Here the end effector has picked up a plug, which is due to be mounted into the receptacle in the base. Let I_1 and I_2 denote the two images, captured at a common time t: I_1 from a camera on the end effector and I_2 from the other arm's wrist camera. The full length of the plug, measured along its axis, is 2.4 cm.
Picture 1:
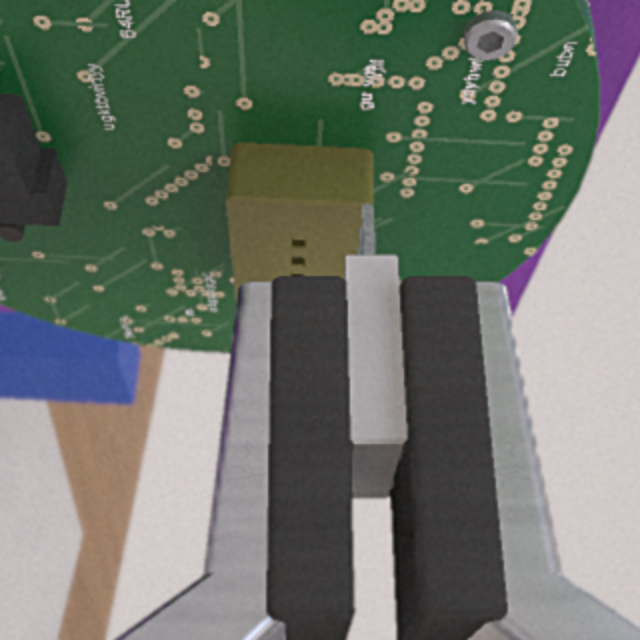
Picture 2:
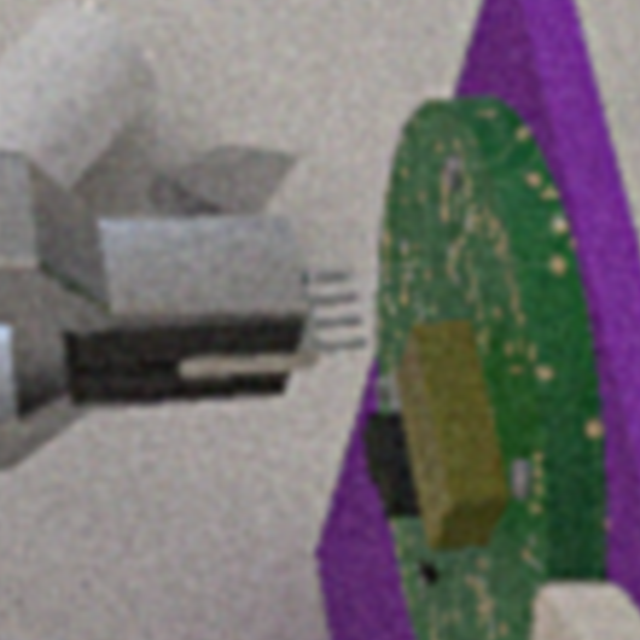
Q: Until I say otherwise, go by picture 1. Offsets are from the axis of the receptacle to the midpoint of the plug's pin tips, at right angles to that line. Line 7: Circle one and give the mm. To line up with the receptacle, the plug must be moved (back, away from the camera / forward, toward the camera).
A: Back, away from the camera, 16 mm
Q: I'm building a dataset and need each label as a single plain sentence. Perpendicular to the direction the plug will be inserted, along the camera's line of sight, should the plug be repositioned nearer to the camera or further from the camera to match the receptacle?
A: It should be repositioned further from the camera.
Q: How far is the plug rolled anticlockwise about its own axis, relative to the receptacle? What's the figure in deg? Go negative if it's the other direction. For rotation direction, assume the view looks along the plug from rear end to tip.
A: +1.0
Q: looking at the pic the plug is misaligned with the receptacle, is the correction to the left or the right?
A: to the left
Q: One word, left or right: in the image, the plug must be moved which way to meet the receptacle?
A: left
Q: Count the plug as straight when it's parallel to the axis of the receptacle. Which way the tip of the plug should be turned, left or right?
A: It should be turned to the right.
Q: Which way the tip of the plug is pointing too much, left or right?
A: It points too much to the left.
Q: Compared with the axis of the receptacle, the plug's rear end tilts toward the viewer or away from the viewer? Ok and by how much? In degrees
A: 0.0°
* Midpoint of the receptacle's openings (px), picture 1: (297, 270)
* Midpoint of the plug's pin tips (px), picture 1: (363, 241)
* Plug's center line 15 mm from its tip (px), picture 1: (368, 378)
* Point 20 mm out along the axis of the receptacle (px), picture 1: (288, 426)
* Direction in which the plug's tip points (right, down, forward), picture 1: [0.00, -0.91, 0.41]
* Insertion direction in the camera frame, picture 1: [0.05, -0.91, 0.41]
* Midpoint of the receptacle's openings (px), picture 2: (421, 436)
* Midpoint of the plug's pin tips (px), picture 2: (358, 309)
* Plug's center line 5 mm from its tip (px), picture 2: (320, 310)
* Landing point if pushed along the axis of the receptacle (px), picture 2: (407, 305)
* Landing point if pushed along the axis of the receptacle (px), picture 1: (364, 187)
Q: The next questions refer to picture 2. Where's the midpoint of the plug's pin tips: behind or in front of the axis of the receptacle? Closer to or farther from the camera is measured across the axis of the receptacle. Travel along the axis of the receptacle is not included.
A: Behind
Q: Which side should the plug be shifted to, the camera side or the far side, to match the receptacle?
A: The camera side, 2 mm.
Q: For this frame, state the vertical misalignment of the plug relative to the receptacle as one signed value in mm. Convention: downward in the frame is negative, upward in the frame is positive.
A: +17 mm
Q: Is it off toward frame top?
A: Yes
